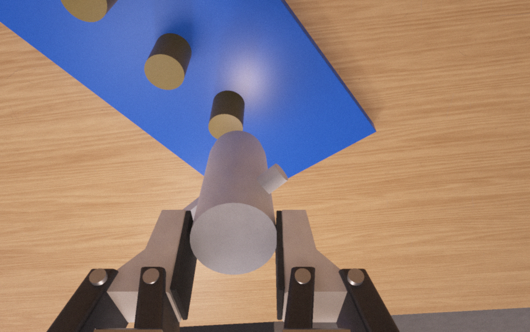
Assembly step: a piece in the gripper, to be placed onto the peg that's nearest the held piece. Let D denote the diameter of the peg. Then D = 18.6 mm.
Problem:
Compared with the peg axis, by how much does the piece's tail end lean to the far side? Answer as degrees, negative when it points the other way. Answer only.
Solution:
-20
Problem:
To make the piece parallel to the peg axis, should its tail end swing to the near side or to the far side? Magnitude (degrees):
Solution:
20° to the far side
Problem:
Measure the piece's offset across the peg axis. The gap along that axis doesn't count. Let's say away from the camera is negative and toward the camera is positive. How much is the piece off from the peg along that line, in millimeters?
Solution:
-8 mm
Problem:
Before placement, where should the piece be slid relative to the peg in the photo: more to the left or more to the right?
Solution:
It should be slid more to the left.
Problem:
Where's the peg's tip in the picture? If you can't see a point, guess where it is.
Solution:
(225, 128)
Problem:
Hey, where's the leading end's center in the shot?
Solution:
(237, 155)
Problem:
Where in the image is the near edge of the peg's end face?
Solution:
(226, 114)
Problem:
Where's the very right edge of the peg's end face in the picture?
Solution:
(242, 130)
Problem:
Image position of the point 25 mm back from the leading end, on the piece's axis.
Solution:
(236, 175)
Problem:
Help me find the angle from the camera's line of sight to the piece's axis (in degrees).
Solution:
23
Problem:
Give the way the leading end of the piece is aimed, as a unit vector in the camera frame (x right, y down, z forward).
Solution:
[-0.05, -0.42, 0.91]
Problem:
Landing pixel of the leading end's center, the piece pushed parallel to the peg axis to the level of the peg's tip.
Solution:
(239, 140)
